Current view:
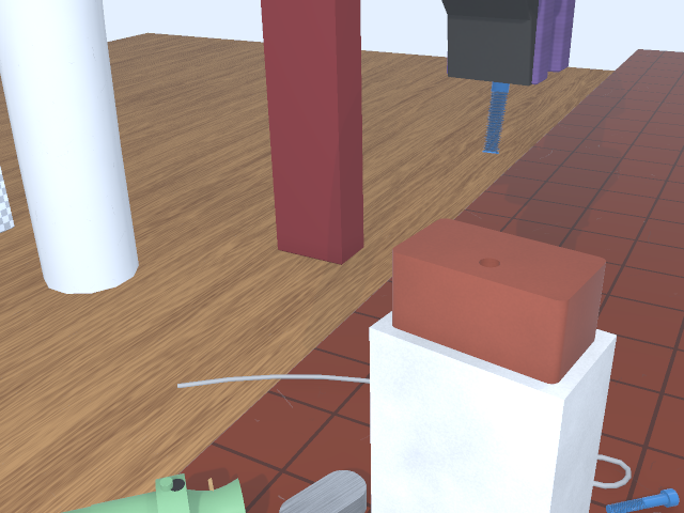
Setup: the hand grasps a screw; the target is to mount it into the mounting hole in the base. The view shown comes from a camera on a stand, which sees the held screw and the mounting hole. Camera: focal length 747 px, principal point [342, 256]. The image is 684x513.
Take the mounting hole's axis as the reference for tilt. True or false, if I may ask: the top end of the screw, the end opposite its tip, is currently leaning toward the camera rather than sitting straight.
False
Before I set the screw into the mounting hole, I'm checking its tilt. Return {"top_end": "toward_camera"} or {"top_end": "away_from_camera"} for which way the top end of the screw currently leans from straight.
{"top_end": "away_from_camera"}
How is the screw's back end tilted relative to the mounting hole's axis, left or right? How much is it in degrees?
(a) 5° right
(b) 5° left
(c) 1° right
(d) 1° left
a
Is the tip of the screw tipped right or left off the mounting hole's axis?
Left
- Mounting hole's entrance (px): [489, 262]
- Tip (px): [490, 152]
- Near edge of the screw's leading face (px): [490, 152]
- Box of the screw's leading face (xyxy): [482, 151, 499, 153]
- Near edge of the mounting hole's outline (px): [489, 267]
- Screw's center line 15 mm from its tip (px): [498, 99]
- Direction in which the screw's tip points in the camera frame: [-0.12, 0.98, 0.15]
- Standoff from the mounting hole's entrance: 34.8 mm
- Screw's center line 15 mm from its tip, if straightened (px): [494, 100]
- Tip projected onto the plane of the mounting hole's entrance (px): [483, 262]
